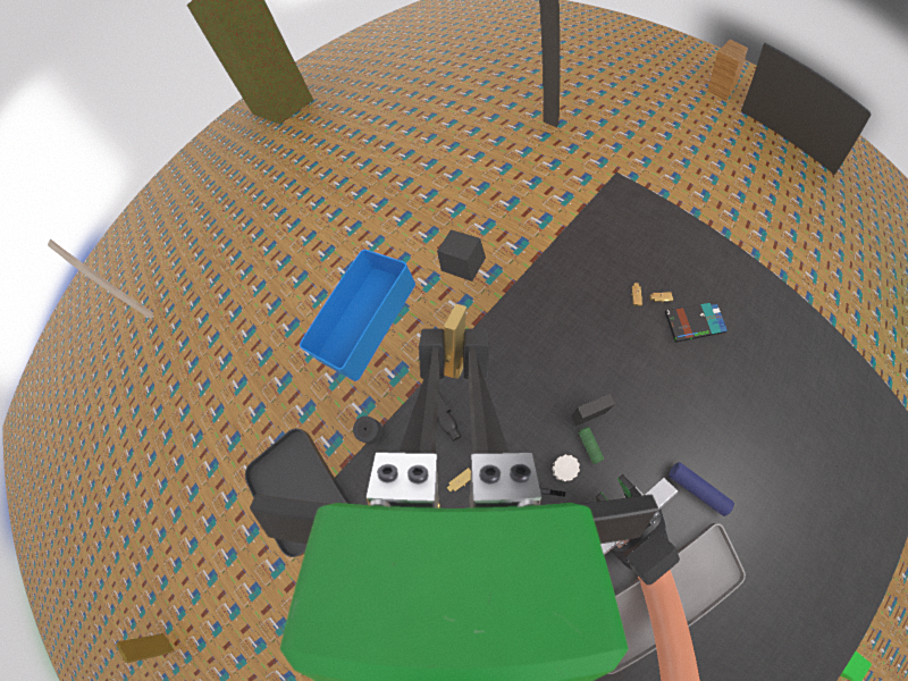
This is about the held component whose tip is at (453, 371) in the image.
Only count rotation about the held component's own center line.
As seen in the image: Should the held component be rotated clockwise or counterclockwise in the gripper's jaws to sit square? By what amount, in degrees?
Counterclockwise, 20°
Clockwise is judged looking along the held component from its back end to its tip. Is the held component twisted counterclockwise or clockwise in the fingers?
Clockwise
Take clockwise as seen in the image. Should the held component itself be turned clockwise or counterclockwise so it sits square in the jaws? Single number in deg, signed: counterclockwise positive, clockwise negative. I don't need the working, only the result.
+20
